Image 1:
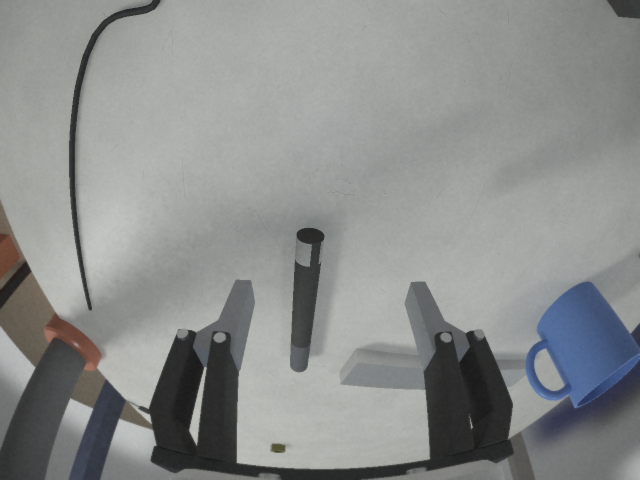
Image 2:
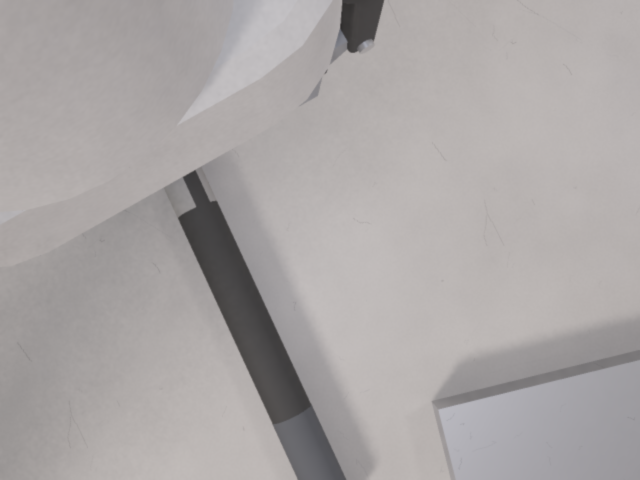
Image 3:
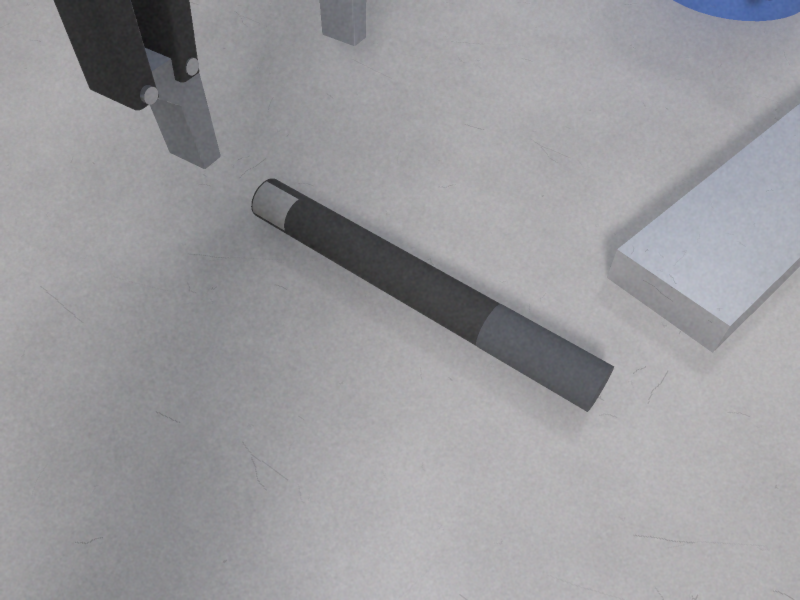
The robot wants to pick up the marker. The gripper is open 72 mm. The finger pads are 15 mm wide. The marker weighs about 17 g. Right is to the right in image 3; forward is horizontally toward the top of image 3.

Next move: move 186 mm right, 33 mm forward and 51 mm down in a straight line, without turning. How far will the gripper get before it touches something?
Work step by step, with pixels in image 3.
Path of the gripper's tip: [276, 89] to [737, 148]
Height above the table: 51 mm to 0 mm
After 173 mm, a finger hits the solid steel bar at [685, 194].
Answer: About 173 mm
